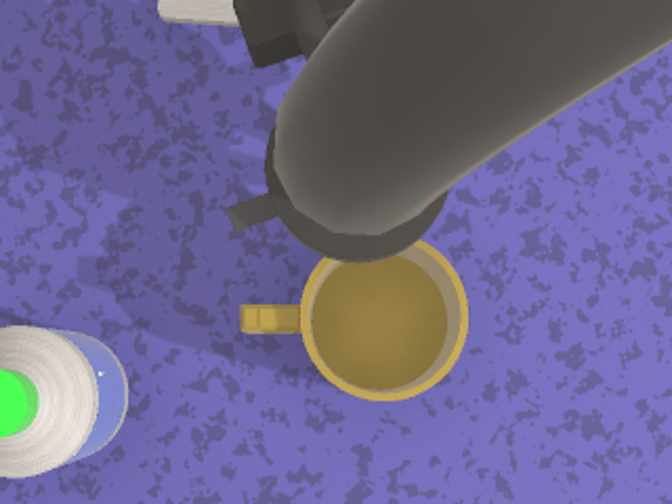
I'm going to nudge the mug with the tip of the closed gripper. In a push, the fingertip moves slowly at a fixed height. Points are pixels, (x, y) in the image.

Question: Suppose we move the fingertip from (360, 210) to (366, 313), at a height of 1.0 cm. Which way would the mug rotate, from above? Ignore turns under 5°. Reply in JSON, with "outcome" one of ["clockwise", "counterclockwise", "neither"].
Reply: {"outcome": "neither"}

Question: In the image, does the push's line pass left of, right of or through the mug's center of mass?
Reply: Through it

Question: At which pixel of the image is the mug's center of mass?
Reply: (368, 319)
